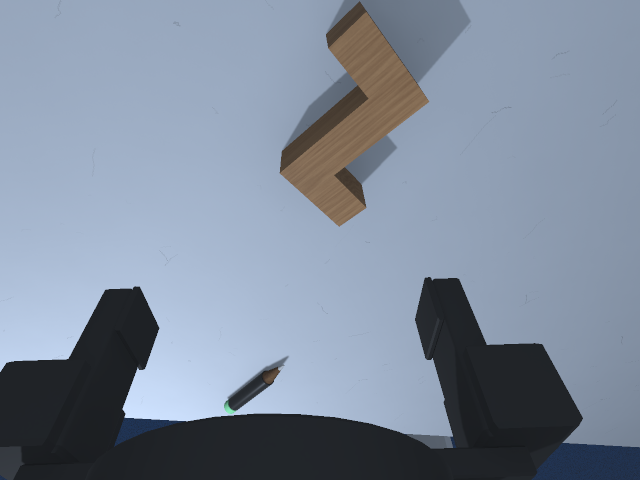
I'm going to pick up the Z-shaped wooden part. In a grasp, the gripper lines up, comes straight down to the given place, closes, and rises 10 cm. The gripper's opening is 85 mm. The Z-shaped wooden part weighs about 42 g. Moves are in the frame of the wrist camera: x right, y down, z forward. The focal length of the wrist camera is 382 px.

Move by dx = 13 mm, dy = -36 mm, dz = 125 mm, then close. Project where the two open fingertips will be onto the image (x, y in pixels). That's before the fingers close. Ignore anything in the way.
(257, 217) and (389, 213)

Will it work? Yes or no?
No
